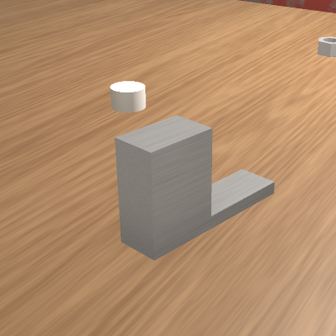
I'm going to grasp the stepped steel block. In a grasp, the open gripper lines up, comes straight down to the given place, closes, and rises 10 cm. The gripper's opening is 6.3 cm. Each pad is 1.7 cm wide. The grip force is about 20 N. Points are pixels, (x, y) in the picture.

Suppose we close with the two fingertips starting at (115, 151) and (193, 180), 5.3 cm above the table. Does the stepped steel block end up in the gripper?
Yes
